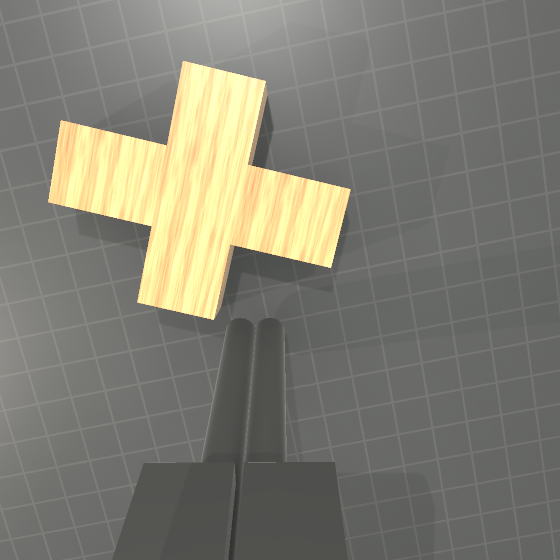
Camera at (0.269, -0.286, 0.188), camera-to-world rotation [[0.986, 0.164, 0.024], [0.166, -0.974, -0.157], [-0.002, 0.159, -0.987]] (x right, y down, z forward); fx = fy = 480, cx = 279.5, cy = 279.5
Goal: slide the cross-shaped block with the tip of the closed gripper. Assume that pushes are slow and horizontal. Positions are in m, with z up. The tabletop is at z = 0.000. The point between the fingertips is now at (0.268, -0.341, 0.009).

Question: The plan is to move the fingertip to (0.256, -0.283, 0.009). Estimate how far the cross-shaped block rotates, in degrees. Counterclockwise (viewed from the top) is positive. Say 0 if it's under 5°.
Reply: 20

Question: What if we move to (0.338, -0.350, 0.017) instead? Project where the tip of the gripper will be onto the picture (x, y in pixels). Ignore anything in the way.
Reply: (432, 402)
